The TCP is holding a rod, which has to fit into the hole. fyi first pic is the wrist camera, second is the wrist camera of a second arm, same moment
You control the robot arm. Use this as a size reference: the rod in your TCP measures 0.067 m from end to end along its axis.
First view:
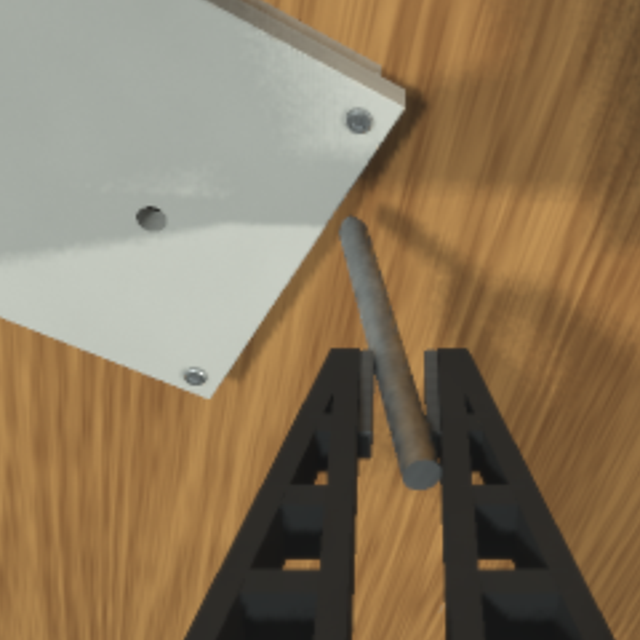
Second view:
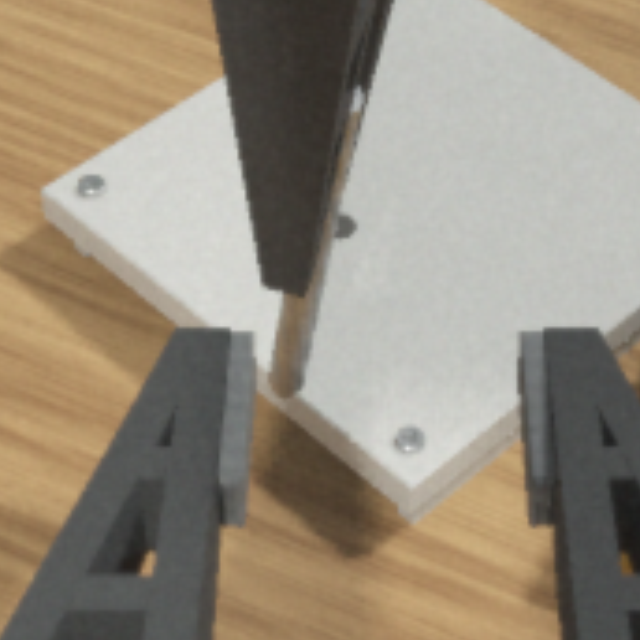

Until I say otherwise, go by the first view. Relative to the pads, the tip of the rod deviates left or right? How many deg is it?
10° left
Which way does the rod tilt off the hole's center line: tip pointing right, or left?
Left
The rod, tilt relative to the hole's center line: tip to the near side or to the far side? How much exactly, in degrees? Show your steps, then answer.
Tip at (351, 224)
50 mm back along its center line: (399, 393)
If it were straight, that would be at (341, 434)
The difference has a component of 43.2 px to the near side
At about 5.07 px/mm, that's 43.2 / 5.07 = 8.5 mm
Its back end leans asin(8.5 / 50) = 10° that way, so its tip points to the far side
=> 10° to the far side
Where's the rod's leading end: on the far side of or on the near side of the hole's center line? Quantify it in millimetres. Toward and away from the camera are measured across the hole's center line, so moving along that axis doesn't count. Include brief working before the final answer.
The first view: tip at (351, 224), hole at (151, 219)
The second view: tip at (284, 389), hole at (338, 226)
Let g be the gap along the axis, d the offset away from the first view's camera, and s the offset to the right in the first view
s ≈ 34.4 mm
In the first view it looks -9.0 mm out along the axis: 0.61 g + 0.78 d - 0.11 s = -9.0
In the second view it looks -6.8 mm across the axis (right is positive): -0.9 d - 0.44 s = -6.8
Solving: g = 3.3 mm, d = -9.3 mm
=> 9.3 mm to the near side
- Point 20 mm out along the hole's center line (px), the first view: (132, 291)
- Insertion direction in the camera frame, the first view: [0.00, -0.71, 0.70]
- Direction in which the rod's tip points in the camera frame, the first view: [-0.17, -0.60, 0.79]
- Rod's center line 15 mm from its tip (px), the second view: (294, 335)
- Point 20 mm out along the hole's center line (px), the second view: (342, 128)
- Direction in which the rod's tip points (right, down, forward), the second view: [-0.13, 0.45, 0.88]
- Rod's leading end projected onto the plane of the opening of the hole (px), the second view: (284, 404)
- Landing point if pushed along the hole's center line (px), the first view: (351, 212)
